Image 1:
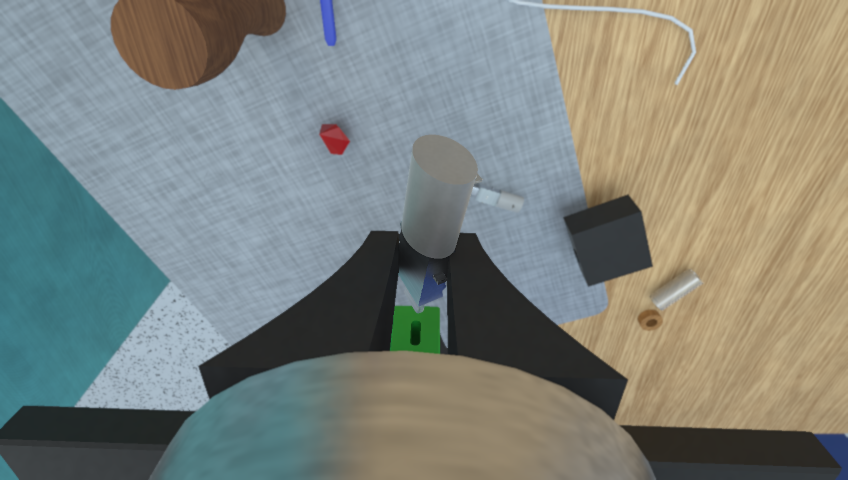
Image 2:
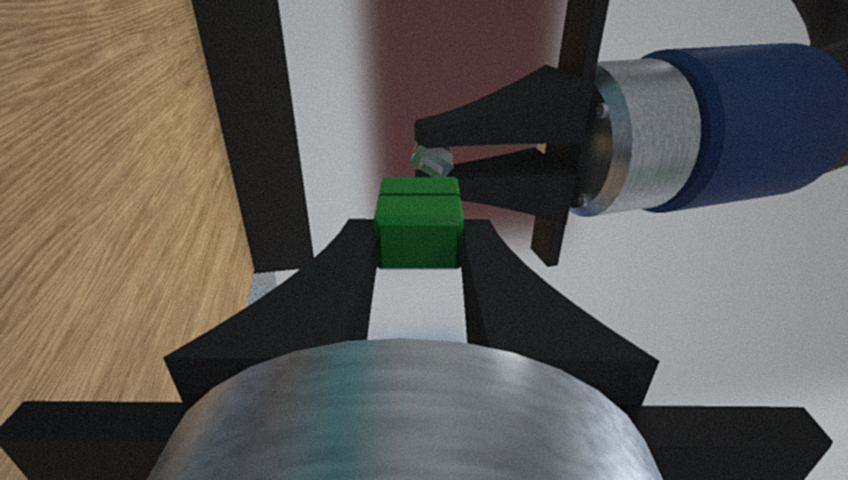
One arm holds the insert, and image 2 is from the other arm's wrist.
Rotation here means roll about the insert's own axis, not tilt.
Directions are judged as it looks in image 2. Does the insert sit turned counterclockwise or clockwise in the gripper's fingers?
Clockwise
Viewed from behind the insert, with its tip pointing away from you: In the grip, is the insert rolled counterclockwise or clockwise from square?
Counterclockwise
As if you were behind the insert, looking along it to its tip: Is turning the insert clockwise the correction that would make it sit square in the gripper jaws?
Yes
